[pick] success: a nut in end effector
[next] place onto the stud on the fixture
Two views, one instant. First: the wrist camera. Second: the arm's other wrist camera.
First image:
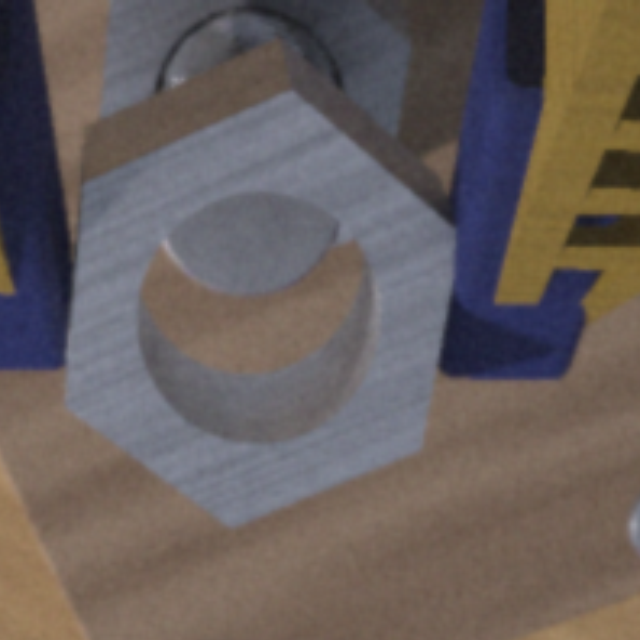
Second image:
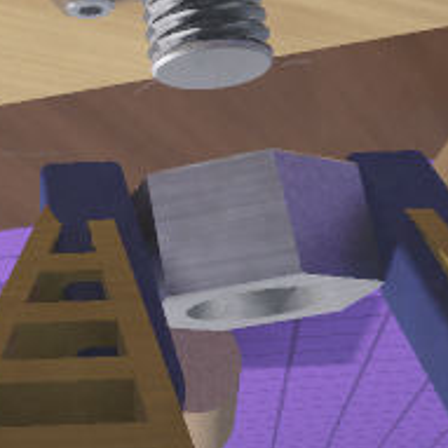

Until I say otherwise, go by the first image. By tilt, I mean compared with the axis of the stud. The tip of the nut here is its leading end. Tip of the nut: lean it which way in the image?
Right
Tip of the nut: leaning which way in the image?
Left
